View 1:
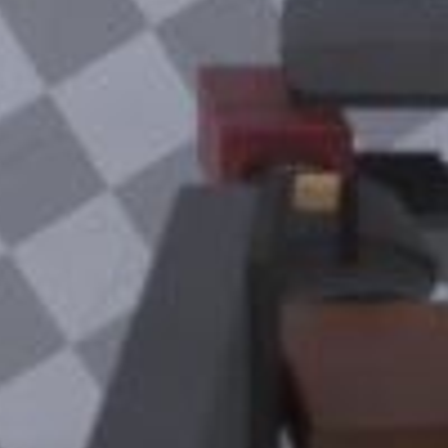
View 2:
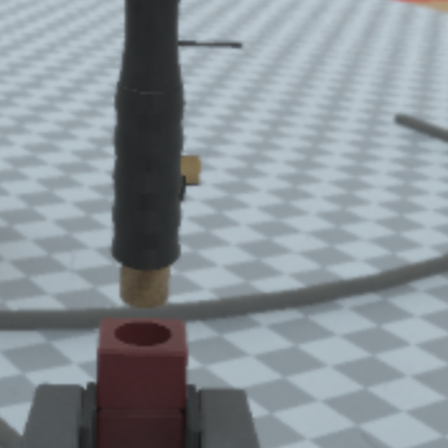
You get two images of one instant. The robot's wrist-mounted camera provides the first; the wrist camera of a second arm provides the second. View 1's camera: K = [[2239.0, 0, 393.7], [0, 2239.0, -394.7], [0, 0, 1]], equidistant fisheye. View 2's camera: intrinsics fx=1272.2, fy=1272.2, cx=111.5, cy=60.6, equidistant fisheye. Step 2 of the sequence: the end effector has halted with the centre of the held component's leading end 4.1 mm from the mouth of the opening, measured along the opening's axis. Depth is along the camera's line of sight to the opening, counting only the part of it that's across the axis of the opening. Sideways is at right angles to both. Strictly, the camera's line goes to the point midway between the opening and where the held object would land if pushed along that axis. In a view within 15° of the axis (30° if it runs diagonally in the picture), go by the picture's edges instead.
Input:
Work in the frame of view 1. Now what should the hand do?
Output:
It's lined up and straight, so slide it straight in.

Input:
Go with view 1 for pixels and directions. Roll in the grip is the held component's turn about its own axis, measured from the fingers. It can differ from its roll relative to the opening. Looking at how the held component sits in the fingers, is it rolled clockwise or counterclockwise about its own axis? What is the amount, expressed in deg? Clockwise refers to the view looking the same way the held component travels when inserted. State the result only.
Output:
0.0°
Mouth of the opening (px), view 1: (287, 181)
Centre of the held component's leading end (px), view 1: (296, 194)
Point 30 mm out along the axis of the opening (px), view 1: (340, 298)
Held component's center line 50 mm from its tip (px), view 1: (403, 426)
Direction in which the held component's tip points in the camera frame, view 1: [-0.17, -0.03, 0.99]
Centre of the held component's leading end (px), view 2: (144, 298)
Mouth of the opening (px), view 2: (142, 333)
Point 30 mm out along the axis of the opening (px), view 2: (150, 53)
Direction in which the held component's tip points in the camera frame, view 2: [-0.02, 0.99, 0.12]
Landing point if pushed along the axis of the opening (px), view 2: (143, 334)
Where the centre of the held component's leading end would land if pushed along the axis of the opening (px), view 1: (290, 180)
